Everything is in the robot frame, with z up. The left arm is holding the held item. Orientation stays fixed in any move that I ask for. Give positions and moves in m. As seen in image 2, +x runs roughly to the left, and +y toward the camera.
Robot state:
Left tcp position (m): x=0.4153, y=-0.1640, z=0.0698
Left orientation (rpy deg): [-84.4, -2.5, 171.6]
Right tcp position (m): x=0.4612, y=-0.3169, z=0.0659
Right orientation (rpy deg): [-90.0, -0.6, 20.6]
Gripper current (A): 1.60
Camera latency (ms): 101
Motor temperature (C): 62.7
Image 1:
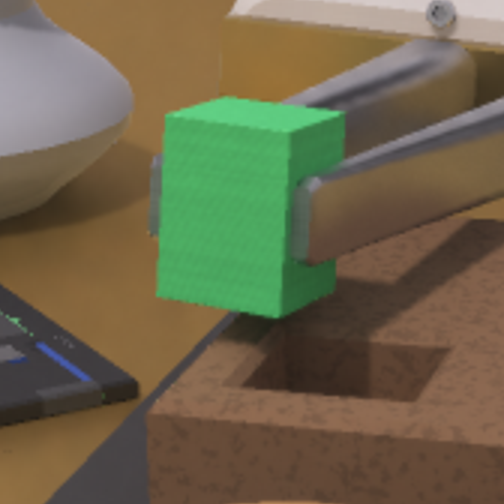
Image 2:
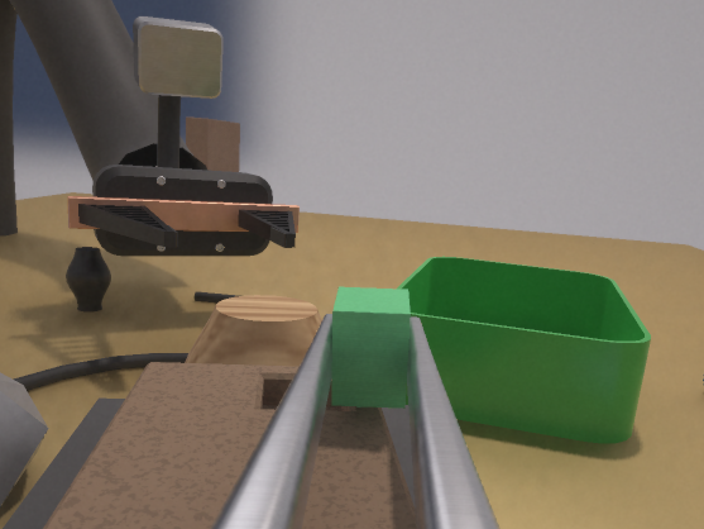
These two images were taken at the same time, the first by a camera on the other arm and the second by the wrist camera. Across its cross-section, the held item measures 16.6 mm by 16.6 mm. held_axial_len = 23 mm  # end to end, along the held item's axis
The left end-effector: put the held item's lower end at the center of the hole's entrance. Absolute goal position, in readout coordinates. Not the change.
x=0.4302, y=-0.1729, z=0.0655
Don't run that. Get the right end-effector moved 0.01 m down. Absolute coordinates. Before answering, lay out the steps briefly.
Now at x=0.4612, y=-0.3169, z=0.0659
Move by x=0.0000, y=0.0000, z=-0.0100
x: 0.4612 + 0.0000 = 0.4612
y: -0.3169 + 0.0000 = -0.3169
z: 0.0659 - 0.0100 = 0.0559
Answer: x=0.4612, y=-0.3169, z=0.0559
